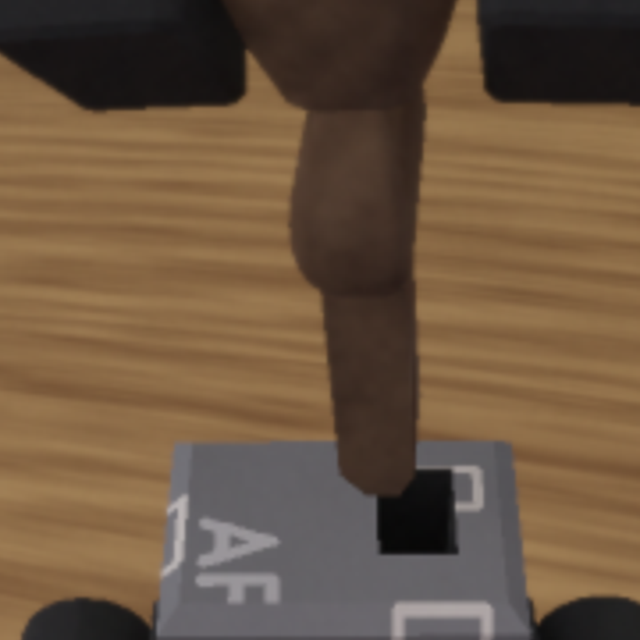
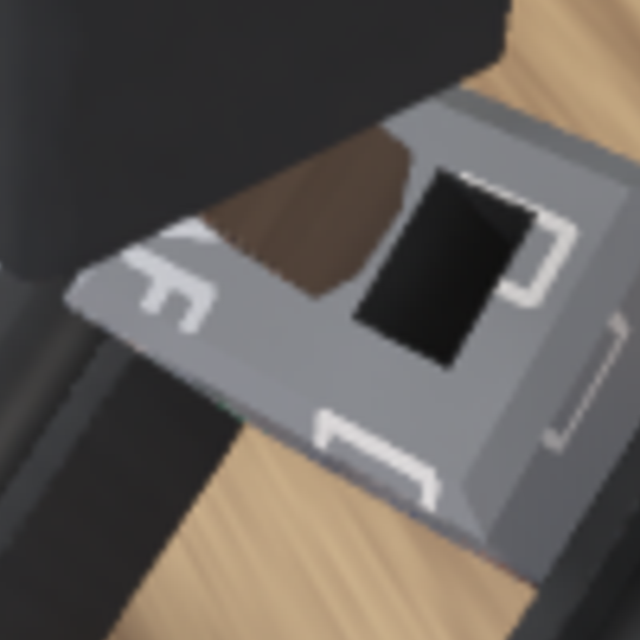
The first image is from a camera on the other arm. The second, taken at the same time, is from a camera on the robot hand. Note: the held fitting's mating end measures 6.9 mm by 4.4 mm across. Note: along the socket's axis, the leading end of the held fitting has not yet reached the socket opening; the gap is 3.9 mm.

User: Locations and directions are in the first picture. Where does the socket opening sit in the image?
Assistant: (416, 510)
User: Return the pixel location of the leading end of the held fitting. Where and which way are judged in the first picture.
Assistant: (384, 477)
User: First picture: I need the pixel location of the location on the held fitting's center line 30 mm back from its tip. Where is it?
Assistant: (353, 54)
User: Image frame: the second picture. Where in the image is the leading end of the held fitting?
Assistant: (360, 234)
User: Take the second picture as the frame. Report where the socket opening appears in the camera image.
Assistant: (443, 267)
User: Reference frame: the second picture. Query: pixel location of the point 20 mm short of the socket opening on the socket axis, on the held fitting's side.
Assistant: (266, 92)
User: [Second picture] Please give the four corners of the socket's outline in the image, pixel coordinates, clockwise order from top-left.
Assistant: (438, 166), (540, 213), (449, 371), (350, 319)
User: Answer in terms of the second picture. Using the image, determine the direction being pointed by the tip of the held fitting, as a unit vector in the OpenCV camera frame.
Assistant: [0.54, 0.38, 0.76]
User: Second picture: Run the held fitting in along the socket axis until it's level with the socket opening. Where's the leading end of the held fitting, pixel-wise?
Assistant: (391, 263)
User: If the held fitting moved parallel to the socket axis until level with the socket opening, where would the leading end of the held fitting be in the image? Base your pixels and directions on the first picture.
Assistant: (383, 520)
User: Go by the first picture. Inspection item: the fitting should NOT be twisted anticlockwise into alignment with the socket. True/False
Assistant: False
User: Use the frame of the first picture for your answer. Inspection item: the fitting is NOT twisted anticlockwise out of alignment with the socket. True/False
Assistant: True
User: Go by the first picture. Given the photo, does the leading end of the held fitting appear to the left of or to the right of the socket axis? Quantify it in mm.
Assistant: left, 2 mm
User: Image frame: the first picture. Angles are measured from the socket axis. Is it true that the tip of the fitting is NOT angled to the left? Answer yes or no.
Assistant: yes
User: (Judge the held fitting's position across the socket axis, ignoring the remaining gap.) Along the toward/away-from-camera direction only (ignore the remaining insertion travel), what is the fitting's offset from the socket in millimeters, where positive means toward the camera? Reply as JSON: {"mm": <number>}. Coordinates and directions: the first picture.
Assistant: {"mm": 1}
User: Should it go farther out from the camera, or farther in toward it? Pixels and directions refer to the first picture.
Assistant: Farther out from the camera, 1 mm.
